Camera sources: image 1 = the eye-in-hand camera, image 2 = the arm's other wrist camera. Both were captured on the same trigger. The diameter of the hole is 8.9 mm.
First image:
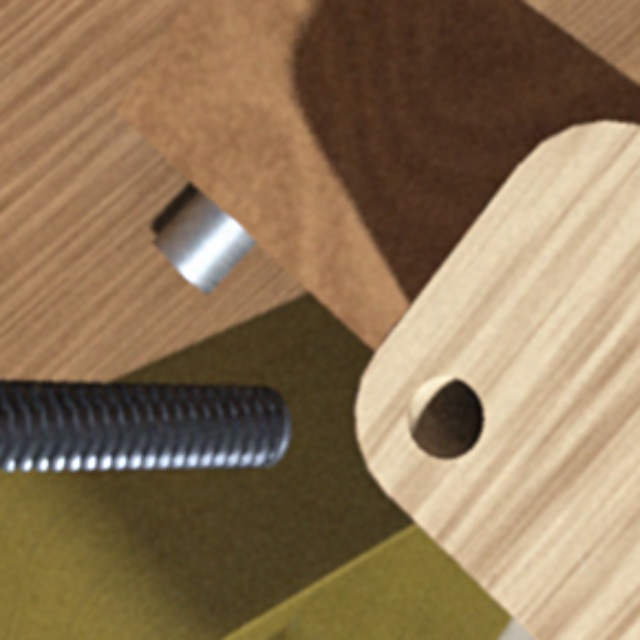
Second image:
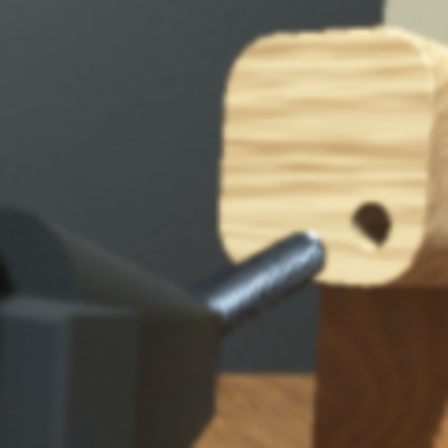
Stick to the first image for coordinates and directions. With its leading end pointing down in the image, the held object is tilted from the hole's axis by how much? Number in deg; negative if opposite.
2
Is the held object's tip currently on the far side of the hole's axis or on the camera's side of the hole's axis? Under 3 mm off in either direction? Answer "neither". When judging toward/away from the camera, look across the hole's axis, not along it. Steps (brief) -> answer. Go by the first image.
The first image: leading end at [266, 426], hole at [445, 417]
The second image: leading end at [305, 254], hole at [370, 225]
Let g be the gap along the axis, d the offset away from the first image's camera, and s the offset downward in the first image
s ≈ 0.0 mm
In the first image it looks 16.7 mm out along the axis: 0.41 g + 0.91 d = 16.7
In the second image it looks 9.8 mm out along the axis: 0.55 g - 0.58 d - 0.6 s = 9.8
Solving: g = 25.2 mm, d = 7.0 mm
Final answer: Far side
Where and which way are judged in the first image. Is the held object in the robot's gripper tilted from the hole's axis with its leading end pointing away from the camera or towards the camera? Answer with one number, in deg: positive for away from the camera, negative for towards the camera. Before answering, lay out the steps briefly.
Leading end at [266, 426]
20 mm back along its center line: [93, 425]
If it were straight, that would be at [146, 432]
The difference has a component of 59.5 px away from the camera
At about 9.39 px/mm, that's 59.5 / 9.39 = 6.3 mm
Its rear end leans asin(6.3 / 20) = 18° that way, so its leading end points towards the camera
Final answer: -18
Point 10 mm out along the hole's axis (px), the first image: [403, 419]
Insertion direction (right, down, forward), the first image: [0.59, 0.01, 0.81]
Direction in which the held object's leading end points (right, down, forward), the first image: [0.82, 0.03, 0.58]
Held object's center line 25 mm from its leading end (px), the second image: [224, 301]
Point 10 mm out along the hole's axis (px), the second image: [338, 223]
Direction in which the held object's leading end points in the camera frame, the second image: [0.41, -0.29, 0.86]
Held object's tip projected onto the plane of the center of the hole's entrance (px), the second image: [391, 256]
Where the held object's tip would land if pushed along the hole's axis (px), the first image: [384, 420]
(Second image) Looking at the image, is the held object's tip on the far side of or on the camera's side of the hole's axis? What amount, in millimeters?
Camera's side, 4.8 mm
